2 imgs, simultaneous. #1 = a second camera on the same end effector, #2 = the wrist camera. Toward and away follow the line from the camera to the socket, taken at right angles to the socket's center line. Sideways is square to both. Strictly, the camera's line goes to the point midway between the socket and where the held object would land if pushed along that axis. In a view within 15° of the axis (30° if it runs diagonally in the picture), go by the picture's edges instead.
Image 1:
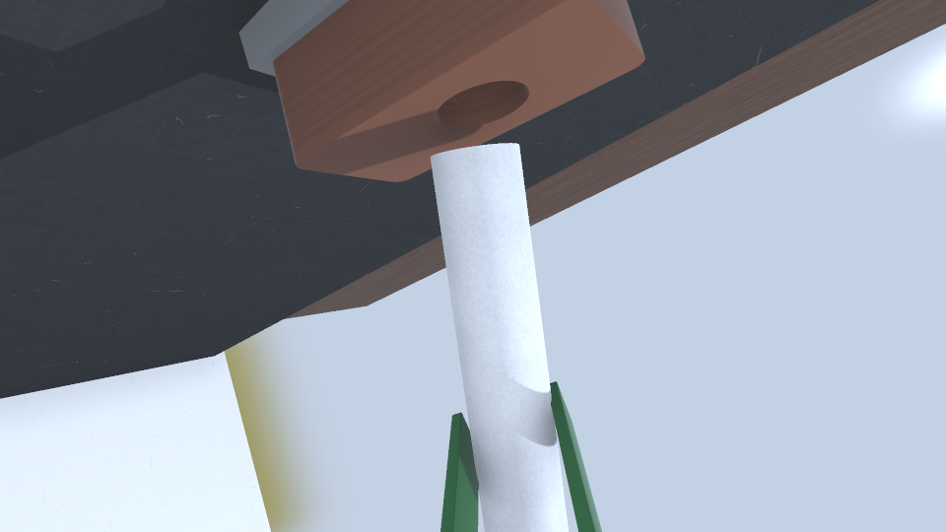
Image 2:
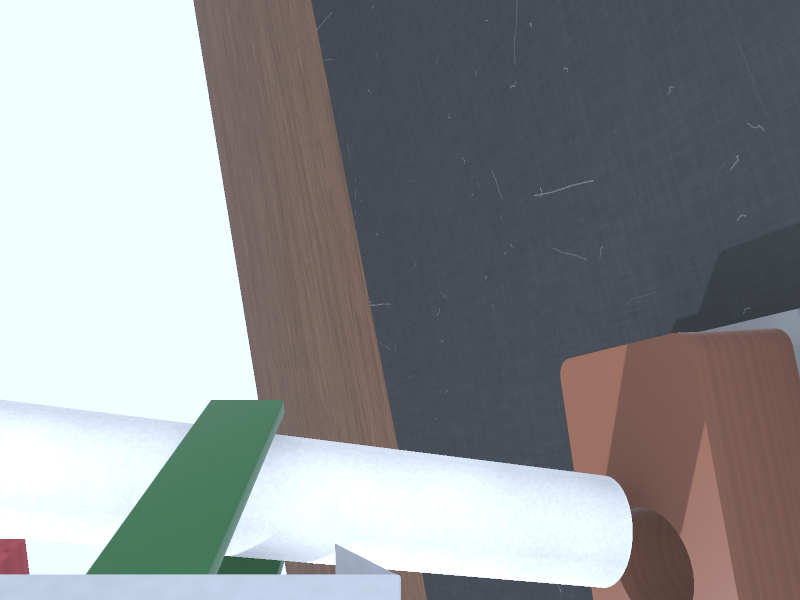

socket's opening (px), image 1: (482, 106)
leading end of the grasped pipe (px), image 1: (474, 151)
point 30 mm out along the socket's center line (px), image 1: (515, 223)
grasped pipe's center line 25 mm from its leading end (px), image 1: (487, 248)
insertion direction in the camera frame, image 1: [-0.26, -0.96, 0.12]
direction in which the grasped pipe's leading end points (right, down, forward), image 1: [-0.14, -0.99, -0.10]
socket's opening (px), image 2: (651, 564)
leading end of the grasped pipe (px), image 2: (602, 530)
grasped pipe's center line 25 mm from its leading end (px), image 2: (493, 518)
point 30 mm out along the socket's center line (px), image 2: (531, 590)
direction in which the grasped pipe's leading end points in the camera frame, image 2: [0.96, 0.17, 0.24]
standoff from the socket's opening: 8 mm
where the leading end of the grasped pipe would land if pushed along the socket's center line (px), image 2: (630, 525)
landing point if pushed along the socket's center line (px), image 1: (466, 123)

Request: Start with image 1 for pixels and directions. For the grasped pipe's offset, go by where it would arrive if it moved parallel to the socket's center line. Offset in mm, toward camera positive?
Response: -8 mm

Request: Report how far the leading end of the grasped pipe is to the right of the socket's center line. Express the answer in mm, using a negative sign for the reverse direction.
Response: -5

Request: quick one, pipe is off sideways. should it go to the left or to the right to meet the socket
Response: to the right

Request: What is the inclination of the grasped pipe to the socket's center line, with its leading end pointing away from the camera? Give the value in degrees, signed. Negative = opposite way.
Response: -12

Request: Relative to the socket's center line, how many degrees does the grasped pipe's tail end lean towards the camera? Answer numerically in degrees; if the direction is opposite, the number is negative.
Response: -12

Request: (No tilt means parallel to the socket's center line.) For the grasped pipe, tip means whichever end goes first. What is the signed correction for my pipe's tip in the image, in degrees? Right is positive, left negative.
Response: -8°

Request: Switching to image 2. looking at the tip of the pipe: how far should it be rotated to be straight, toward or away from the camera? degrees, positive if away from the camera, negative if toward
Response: +5°

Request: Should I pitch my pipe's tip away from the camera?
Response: Yes.
